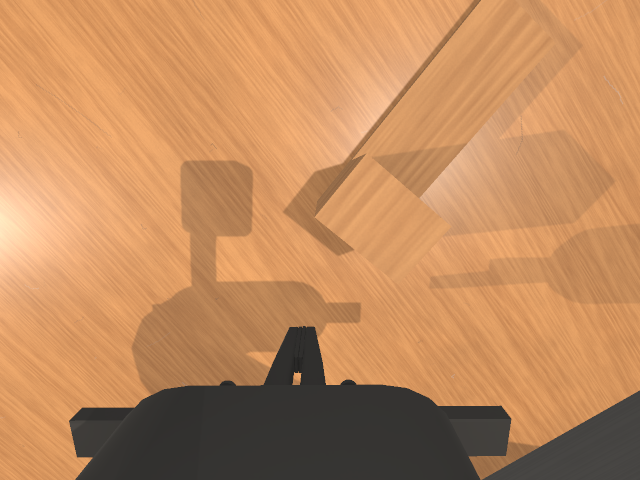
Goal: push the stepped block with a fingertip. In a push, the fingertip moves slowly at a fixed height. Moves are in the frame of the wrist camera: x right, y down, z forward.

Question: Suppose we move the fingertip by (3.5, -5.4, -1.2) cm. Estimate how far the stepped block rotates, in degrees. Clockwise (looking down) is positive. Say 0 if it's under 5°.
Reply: 0
